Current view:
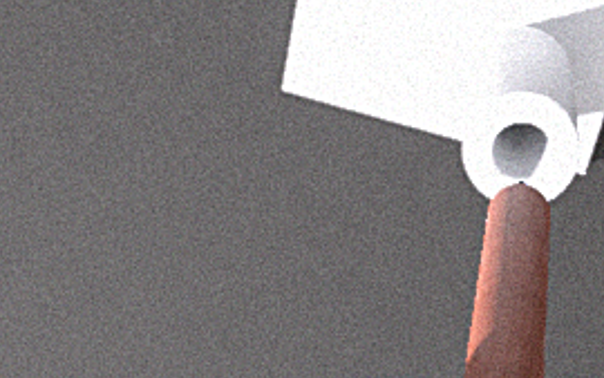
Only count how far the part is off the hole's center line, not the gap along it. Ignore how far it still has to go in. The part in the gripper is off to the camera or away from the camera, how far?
To the camera, 0.9 mm.
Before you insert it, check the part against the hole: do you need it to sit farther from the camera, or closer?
Farther
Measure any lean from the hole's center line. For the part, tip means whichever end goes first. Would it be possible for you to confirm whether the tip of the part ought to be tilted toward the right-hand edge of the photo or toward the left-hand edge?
It ought to be tilted toward the left-hand edge.
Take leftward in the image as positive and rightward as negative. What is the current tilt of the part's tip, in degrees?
-2°
